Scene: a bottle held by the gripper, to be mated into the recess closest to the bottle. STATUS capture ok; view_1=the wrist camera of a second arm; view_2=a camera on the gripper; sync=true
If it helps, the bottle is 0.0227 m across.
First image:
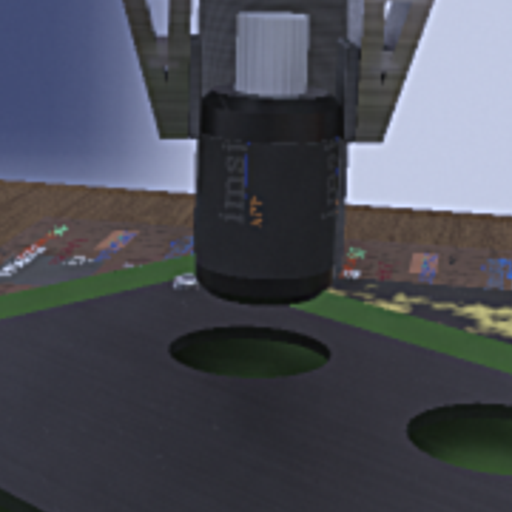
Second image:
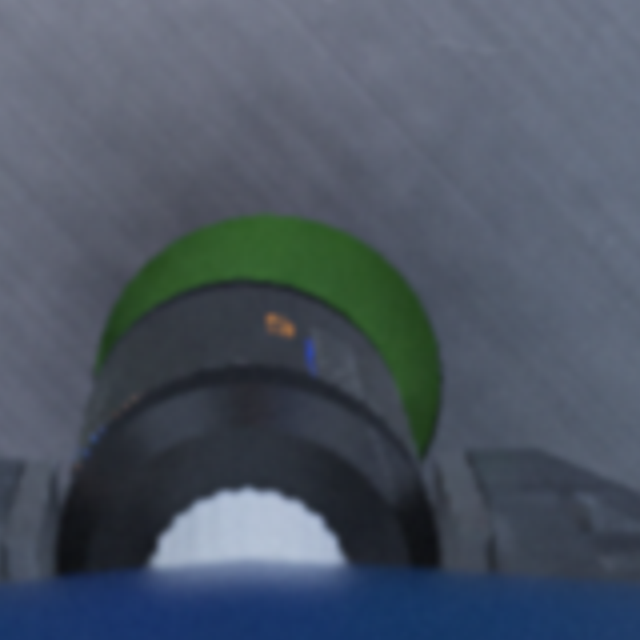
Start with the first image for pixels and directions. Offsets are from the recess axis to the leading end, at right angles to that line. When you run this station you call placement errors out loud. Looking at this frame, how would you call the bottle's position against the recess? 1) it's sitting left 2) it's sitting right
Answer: 2
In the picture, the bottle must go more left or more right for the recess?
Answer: More left
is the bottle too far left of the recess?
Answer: no
